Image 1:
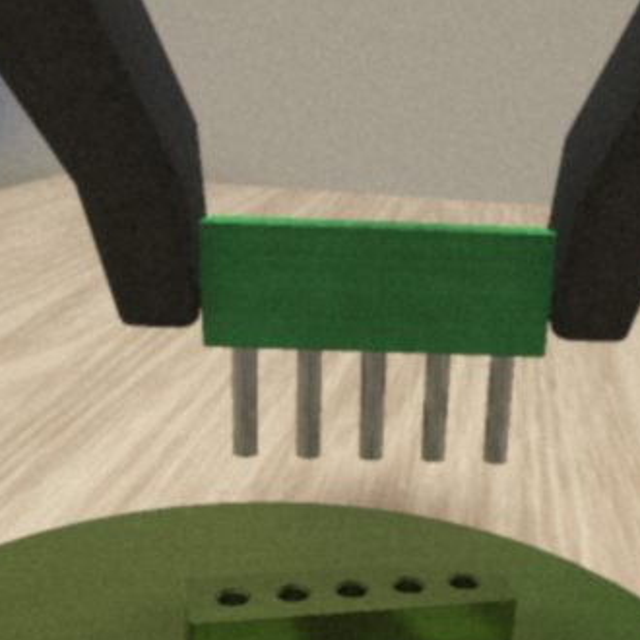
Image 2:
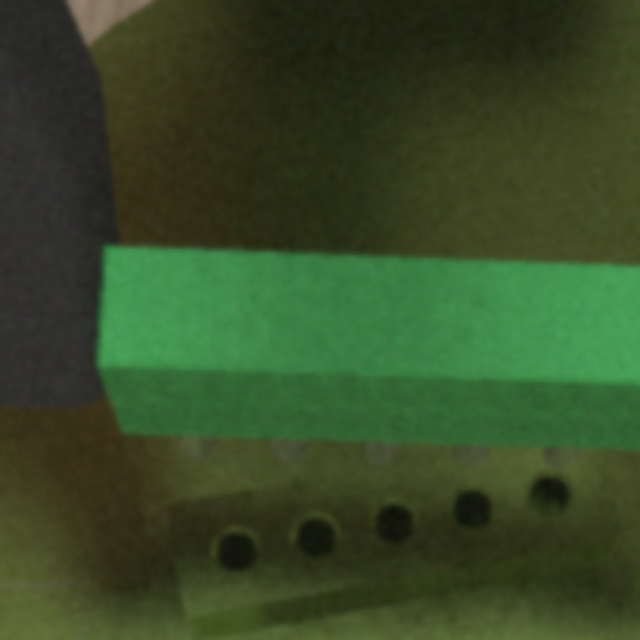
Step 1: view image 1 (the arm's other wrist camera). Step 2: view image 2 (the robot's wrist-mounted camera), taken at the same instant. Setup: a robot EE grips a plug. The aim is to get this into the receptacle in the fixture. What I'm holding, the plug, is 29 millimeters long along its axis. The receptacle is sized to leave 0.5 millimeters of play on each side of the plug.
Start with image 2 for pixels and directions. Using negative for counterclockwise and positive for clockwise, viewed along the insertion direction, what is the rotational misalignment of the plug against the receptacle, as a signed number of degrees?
+12°
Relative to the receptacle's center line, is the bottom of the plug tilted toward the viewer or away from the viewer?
Away
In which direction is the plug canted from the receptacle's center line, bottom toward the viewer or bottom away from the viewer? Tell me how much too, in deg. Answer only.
4° away
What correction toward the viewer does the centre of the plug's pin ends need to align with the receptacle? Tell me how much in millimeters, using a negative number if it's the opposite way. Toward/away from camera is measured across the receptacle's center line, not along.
-0.5
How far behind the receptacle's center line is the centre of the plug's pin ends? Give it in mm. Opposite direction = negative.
-0.5
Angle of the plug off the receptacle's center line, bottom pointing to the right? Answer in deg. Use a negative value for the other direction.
-1
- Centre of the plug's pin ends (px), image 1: [370, 457]
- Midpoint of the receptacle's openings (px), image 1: [351, 588]
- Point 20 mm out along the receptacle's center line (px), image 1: [357, 451]
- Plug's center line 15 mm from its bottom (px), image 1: [374, 341]
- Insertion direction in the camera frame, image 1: [-0.05, 0.91, 0.40]
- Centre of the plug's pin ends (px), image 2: [380, 447]
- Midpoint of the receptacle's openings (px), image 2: [394, 521]
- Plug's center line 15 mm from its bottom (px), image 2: [385, 386]
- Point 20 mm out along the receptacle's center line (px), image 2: [400, 439]
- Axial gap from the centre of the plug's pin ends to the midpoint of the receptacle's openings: 19.1 mm
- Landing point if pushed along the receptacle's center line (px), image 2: [377, 524]
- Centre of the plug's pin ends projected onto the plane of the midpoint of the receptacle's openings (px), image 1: [364, 587]
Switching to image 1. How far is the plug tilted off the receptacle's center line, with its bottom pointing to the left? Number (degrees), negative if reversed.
-1
